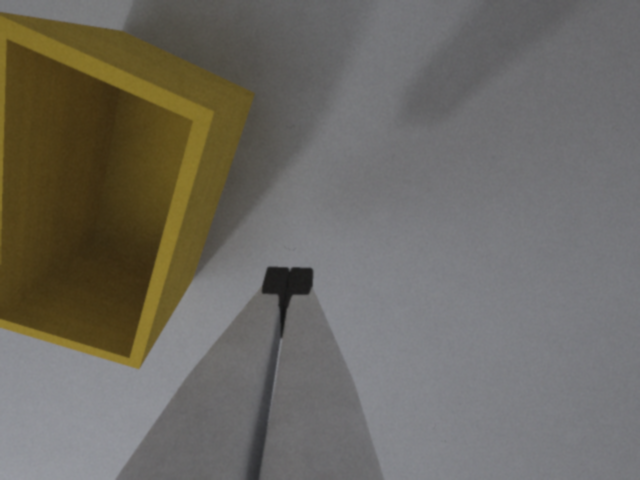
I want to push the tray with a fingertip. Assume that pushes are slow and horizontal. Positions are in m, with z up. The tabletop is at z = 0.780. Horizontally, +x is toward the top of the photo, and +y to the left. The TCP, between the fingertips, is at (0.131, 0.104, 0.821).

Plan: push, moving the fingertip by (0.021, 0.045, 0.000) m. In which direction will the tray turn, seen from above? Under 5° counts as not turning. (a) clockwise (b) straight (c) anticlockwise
b

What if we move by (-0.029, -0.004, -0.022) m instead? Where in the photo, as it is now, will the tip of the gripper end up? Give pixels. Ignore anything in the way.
(306, 308)

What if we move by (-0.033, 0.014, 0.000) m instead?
(256, 351)
